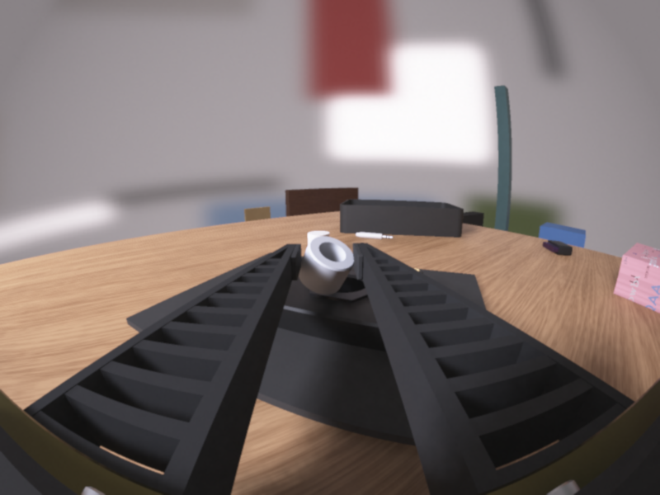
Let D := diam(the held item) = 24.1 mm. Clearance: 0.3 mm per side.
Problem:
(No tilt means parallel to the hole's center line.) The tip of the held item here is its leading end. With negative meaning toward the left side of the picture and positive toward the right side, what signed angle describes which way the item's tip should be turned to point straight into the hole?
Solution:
+21.5°
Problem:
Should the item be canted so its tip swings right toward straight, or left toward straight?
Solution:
Right
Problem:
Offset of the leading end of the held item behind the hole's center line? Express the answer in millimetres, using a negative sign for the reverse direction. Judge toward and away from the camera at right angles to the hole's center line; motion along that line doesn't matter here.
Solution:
-7.1
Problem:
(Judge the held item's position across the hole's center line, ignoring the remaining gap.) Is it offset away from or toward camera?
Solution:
Toward
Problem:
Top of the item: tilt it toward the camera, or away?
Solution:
Away
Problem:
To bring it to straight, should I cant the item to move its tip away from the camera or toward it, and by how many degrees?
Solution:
Tip toward the camera, 24.1°
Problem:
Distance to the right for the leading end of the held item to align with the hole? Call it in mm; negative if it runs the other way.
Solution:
+12.8
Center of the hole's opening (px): [343, 282]
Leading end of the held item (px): [320, 276]
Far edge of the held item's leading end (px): [323, 262]
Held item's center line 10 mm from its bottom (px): [326, 263]
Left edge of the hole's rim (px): [321, 282]
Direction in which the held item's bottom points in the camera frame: [-0.35, 0.73, 0.59]
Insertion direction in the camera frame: [0.01, 0.97, 0.25]
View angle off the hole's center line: 67.9 deg
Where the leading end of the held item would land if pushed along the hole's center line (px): [320, 287]
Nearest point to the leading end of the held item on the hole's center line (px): [343, 271]
